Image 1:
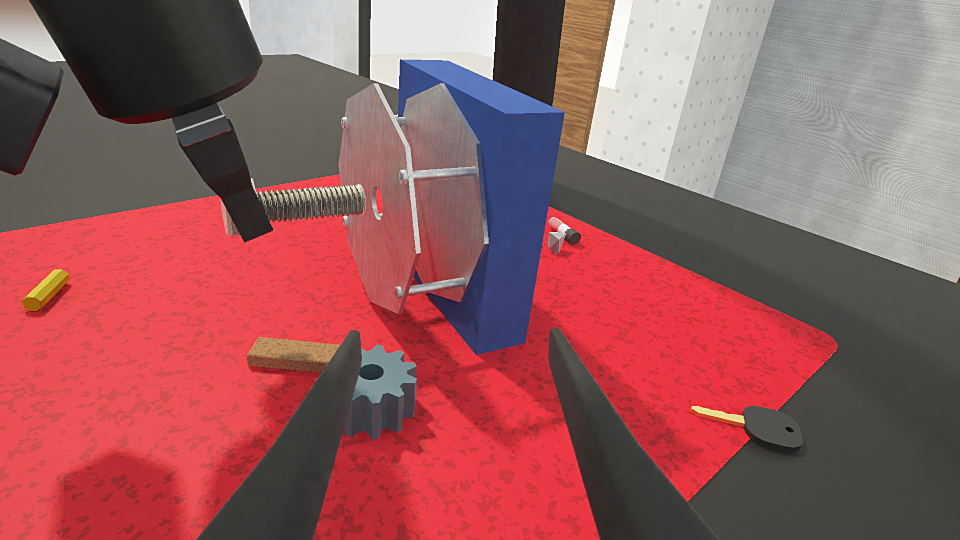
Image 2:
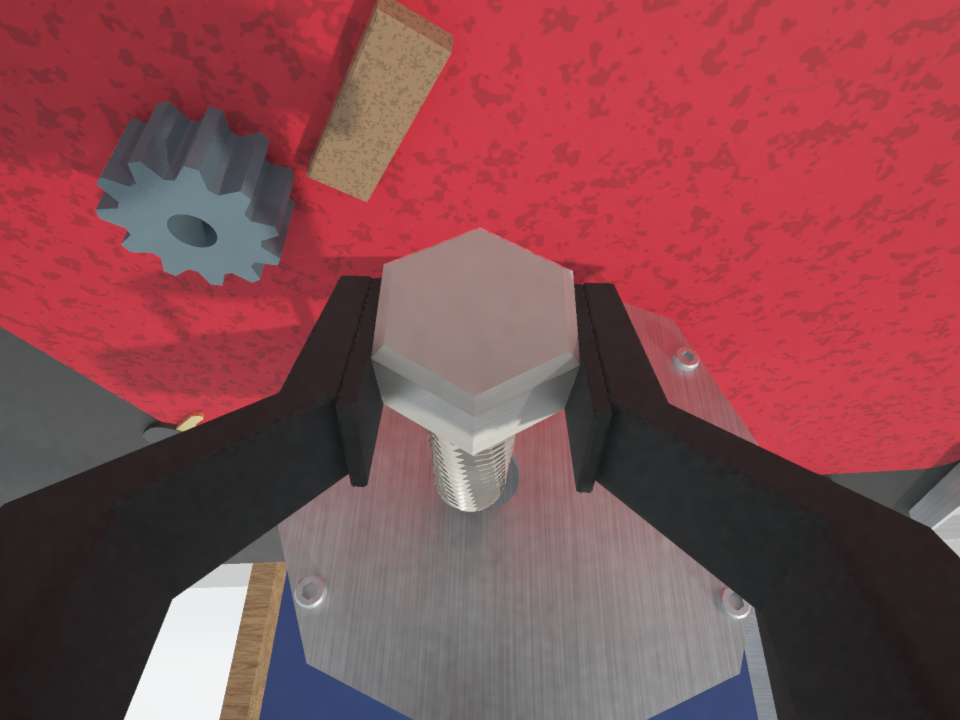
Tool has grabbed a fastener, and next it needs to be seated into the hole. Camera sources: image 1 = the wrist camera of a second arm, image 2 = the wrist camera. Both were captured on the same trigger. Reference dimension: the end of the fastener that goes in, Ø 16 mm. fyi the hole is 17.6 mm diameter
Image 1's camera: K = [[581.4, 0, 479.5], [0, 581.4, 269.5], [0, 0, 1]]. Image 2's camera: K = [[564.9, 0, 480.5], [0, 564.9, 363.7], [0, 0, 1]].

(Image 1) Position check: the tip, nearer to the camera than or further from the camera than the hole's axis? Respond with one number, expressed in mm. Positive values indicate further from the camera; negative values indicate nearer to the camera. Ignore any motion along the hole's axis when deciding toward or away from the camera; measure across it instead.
-4.5

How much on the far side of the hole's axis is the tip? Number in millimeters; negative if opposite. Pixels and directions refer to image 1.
-4.5

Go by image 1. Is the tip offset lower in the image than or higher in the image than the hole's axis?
higher

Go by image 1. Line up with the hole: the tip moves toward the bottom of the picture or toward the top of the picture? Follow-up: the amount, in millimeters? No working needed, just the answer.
down, 2.7 mm

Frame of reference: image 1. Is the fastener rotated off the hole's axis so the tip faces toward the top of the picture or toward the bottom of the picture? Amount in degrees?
down, 1 degree

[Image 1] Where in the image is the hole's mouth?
(377, 203)

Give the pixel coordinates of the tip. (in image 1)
(361, 199)

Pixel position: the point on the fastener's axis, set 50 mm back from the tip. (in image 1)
(258, 207)

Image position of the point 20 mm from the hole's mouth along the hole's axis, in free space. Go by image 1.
(339, 206)

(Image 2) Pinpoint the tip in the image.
(470, 477)

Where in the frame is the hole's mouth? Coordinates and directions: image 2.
(483, 474)

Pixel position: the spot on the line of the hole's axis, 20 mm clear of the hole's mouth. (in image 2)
(486, 441)

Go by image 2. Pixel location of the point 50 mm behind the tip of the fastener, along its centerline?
(475, 365)

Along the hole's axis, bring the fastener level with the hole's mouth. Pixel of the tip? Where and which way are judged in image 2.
(469, 491)

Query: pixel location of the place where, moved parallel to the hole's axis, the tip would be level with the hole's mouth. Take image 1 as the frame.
(379, 197)

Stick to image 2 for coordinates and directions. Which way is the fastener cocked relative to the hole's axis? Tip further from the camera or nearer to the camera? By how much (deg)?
further, 1 degree

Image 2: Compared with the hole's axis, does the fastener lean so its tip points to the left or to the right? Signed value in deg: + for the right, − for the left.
0
